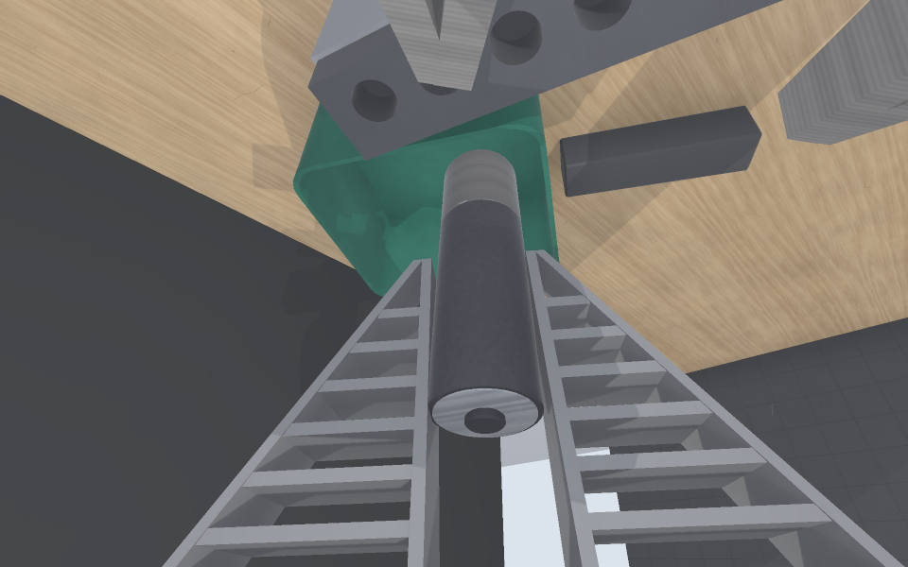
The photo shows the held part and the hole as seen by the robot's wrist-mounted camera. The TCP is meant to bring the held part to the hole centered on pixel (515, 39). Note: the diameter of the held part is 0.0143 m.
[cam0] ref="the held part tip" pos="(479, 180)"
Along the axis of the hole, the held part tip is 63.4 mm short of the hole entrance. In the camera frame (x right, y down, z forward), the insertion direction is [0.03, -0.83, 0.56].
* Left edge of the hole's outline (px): (489, 43)
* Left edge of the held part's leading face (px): (444, 184)
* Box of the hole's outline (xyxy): [489, 10, 542, 65]
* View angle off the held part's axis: 34°
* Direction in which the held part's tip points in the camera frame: [0.03, -0.74, 0.68]
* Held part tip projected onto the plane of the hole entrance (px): (478, 25)
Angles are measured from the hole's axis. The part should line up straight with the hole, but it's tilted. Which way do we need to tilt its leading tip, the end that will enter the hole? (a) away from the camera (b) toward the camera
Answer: b
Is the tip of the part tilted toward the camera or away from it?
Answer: away
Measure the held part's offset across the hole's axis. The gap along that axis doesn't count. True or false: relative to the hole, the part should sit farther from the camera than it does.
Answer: True
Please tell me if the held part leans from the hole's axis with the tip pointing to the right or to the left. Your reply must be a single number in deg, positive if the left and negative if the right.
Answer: +1
